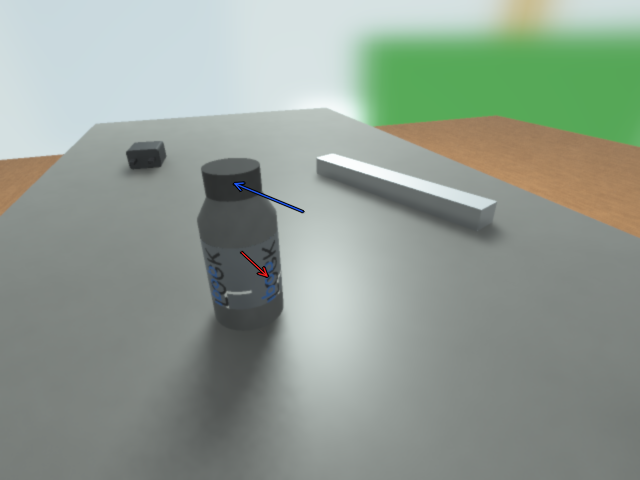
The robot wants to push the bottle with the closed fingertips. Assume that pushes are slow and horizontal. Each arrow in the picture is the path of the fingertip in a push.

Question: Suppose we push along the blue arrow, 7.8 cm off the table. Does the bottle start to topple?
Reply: Yes

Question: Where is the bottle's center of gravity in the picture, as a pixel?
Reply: [242, 251]
